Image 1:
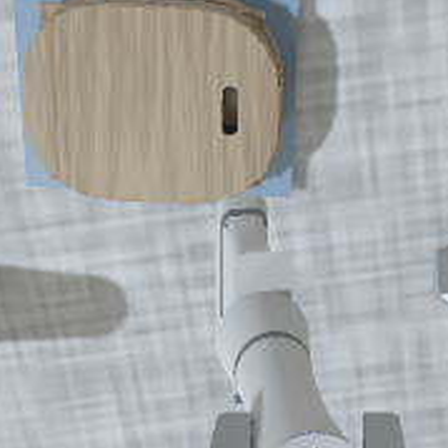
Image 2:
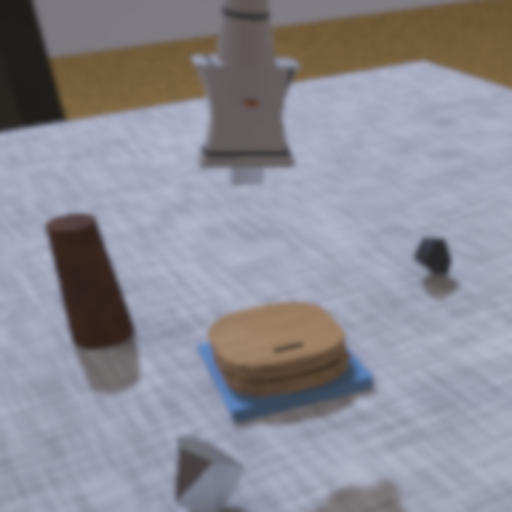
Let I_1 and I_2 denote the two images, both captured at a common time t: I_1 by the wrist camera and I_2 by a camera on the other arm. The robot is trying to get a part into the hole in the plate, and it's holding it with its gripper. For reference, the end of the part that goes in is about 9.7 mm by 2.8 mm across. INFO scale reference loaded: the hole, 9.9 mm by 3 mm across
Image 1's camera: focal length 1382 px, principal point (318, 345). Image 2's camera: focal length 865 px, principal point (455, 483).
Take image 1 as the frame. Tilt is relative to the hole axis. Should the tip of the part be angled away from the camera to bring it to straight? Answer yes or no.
no
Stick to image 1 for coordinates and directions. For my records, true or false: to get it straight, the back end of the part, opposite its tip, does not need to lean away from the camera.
False
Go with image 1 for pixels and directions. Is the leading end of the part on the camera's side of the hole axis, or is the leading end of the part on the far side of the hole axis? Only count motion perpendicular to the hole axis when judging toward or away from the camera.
Far side
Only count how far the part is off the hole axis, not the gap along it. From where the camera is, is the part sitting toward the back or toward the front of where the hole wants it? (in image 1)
back
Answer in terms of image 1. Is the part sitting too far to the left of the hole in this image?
No
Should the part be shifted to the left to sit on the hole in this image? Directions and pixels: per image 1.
Yes
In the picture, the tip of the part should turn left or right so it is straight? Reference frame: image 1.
right
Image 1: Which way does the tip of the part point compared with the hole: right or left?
Left
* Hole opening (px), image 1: (229, 111)
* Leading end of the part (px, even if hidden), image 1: (237, 261)
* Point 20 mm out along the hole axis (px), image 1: (223, 154)
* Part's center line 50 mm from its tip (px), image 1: (282, 400)
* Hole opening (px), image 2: (288, 347)
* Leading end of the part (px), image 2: (247, 183)
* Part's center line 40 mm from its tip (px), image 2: (246, 19)
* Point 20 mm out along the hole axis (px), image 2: (277, 285)
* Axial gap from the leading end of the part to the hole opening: 51 mm
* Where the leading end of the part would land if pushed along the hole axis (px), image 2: (277, 355)
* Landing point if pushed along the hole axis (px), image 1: (250, 133)
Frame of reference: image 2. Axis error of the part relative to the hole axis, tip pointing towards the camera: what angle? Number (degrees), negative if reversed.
-8
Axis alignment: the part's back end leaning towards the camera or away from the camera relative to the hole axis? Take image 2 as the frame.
Towards
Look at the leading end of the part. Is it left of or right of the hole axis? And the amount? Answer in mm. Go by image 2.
Left, 4 mm
